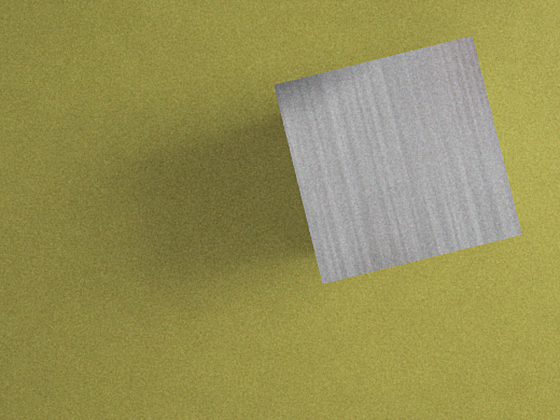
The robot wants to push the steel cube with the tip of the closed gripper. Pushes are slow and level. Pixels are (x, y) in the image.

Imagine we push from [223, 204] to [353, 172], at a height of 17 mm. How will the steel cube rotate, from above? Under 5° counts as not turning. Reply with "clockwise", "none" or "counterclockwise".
none
